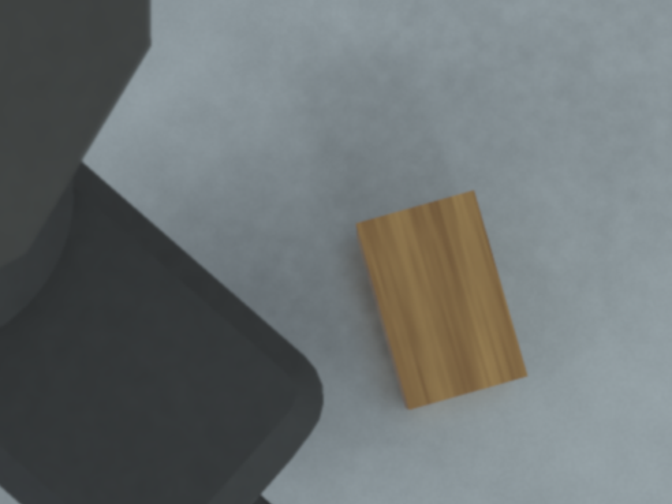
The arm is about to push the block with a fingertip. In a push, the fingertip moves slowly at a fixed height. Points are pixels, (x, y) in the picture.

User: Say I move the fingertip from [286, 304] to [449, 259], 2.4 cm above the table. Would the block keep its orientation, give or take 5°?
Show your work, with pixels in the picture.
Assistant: In the picture, it goes mostly right.
The center of mass is at [438, 303].
The push's line passes above the center of mass.
Pushing right, above the center of mass, turns it clockwise.
Answer: No.
